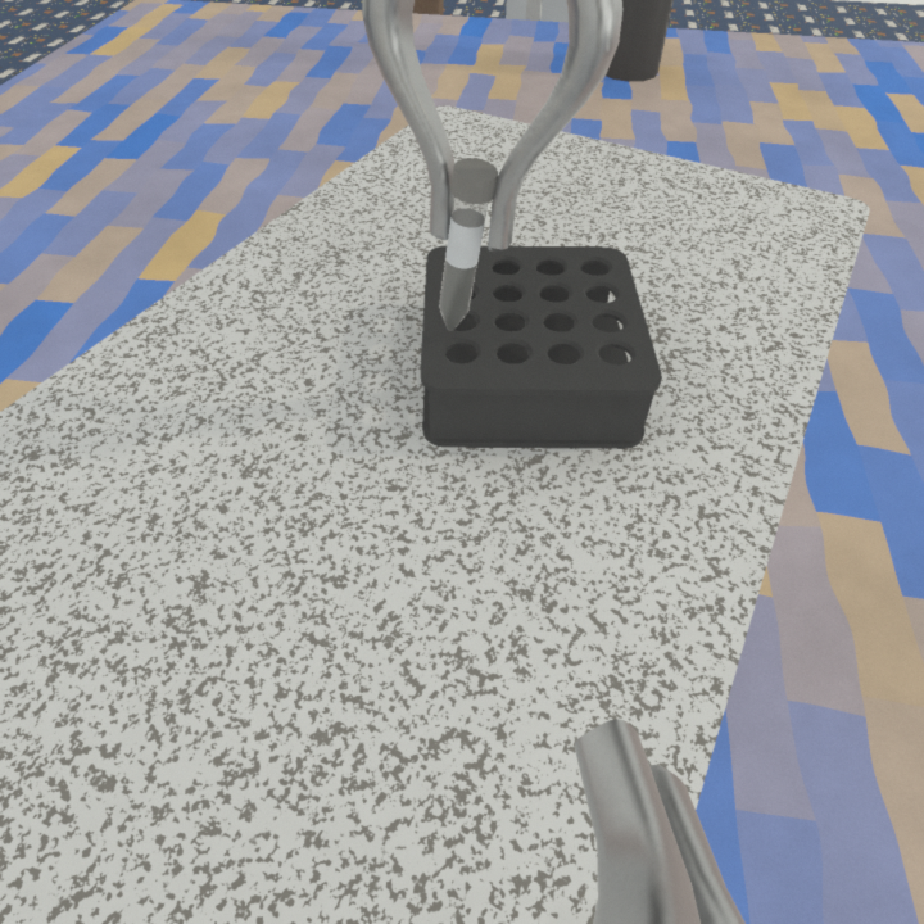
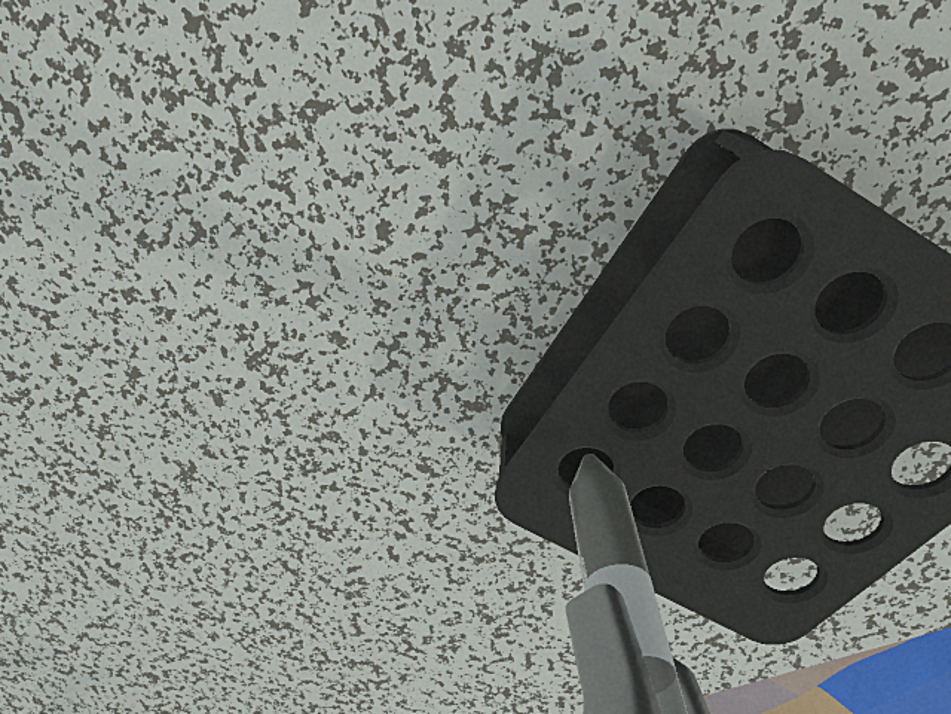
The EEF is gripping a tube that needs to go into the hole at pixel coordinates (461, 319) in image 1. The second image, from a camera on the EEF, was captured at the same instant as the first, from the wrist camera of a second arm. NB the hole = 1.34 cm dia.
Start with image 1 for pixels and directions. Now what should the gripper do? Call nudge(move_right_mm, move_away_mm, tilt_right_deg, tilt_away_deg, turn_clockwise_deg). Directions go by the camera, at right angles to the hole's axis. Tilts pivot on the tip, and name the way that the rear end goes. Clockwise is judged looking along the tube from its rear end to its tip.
nudge(4.5, 13.7, -7, 3, 0)
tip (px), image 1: (450, 328)
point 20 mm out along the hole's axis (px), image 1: (462, 278)
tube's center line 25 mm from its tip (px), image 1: (458, 278)
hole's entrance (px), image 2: (639, 411)
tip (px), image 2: (589, 458)
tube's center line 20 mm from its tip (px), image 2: (604, 527)
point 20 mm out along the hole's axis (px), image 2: (654, 465)
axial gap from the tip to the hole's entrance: 5.5 mm
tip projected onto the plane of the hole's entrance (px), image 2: (587, 444)
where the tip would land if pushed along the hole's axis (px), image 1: (450, 339)
